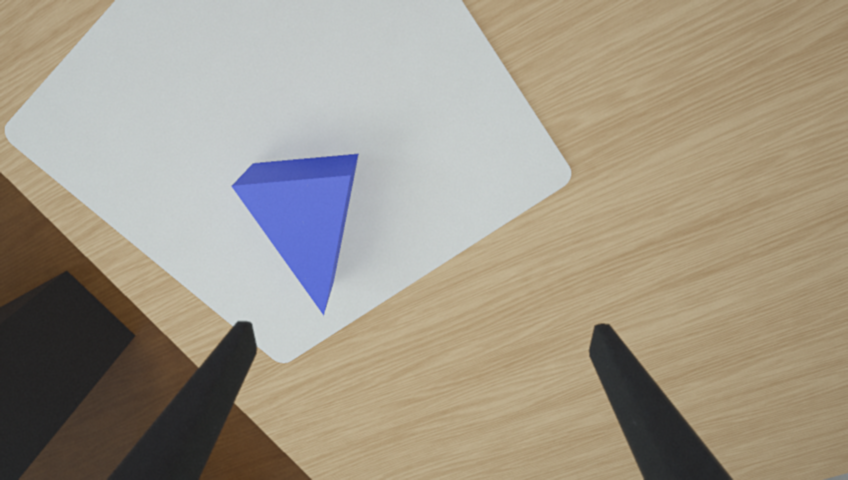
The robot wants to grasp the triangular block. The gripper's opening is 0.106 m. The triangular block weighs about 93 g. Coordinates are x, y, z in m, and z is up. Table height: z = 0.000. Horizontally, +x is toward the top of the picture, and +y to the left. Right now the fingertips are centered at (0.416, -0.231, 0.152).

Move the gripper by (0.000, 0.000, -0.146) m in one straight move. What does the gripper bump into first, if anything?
The triangular block

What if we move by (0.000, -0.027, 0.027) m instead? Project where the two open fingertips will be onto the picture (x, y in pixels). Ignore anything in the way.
(326, 402) and (725, 405)

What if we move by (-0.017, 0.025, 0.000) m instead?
(188, 376) and (505, 378)

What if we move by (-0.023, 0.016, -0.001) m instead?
(221, 387) and (533, 389)

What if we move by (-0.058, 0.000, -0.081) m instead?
(323, 318) and (524, 320)

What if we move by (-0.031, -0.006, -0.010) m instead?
(294, 382) and (583, 385)

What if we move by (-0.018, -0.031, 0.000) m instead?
(355, 377) and (673, 379)

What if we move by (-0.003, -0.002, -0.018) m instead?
(280, 308) and (580, 310)
